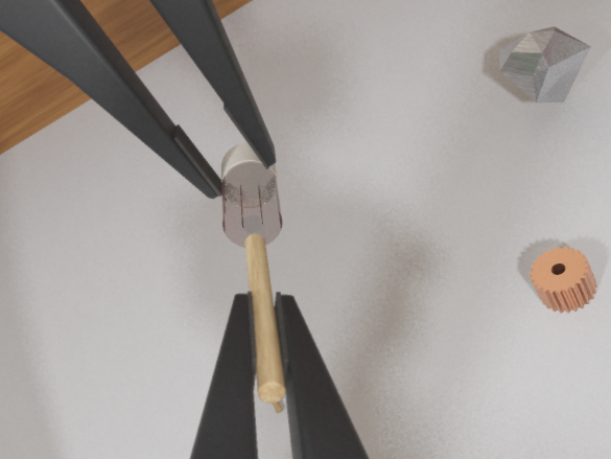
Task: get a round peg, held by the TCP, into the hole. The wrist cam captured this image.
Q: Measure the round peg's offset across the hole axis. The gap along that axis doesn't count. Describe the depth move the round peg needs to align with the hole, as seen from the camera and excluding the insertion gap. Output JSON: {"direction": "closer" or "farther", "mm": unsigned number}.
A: {"direction": "farther", "mm": 2}
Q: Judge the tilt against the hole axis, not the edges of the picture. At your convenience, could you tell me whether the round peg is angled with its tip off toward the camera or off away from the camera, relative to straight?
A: Away
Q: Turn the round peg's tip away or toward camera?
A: toward
